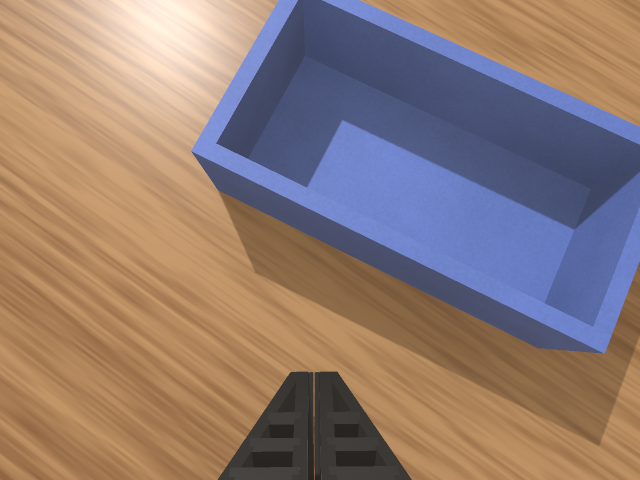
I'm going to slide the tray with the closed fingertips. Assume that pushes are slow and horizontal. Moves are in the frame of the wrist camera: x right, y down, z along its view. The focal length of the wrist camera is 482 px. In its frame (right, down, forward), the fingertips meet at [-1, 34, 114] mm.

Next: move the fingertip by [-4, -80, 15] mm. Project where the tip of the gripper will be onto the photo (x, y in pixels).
[298, 66]

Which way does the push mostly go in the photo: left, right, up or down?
up

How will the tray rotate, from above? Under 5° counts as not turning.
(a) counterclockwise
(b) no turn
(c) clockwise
c

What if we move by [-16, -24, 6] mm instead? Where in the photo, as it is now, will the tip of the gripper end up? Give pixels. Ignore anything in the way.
[249, 279]

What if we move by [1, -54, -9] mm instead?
[316, 149]
